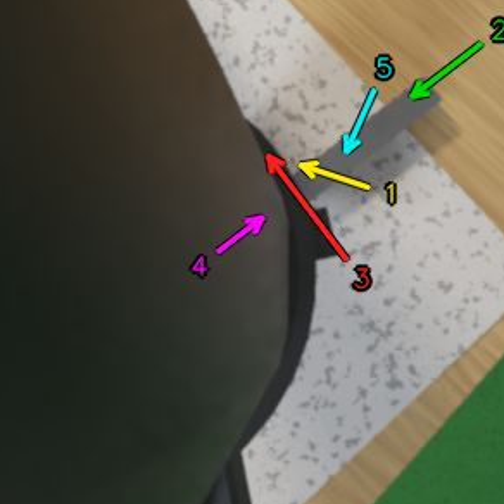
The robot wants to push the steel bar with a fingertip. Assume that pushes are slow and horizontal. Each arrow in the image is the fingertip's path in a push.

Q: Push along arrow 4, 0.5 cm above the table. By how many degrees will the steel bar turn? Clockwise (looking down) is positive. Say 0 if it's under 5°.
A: 0
